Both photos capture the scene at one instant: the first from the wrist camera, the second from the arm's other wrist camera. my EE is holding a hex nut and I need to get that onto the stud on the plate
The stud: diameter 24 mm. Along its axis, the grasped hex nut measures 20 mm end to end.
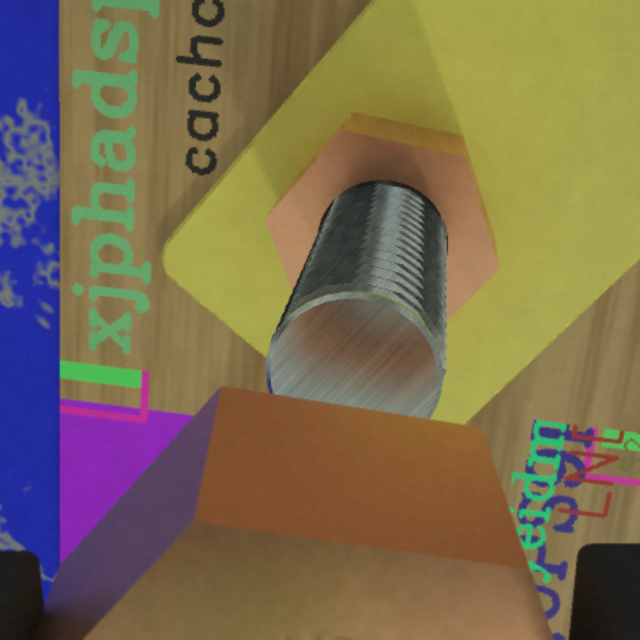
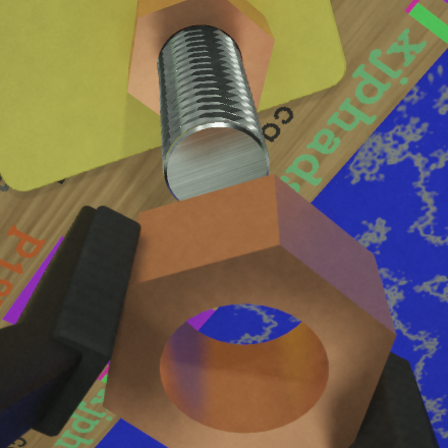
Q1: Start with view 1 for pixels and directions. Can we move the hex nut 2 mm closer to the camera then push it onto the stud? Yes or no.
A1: No. Tilt the hex nut's rear end 7 deg left, pivoting on its leading end. Then make that move, and guide it straight on.
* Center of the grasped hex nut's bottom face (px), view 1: [312, 596]
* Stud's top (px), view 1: [353, 377]
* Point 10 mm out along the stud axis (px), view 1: [346, 412]
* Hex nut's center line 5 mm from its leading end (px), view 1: [311, 633]
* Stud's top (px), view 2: [217, 171]
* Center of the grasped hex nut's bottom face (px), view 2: [244, 288]
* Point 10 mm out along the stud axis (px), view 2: [221, 196]
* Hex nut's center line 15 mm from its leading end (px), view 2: [244, 347]
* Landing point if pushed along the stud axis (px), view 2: [222, 163]
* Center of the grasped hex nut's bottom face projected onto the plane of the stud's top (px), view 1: [353, 393]
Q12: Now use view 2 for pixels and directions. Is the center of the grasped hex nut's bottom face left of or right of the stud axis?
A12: Right
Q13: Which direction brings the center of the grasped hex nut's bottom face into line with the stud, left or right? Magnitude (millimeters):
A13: 1 mm left
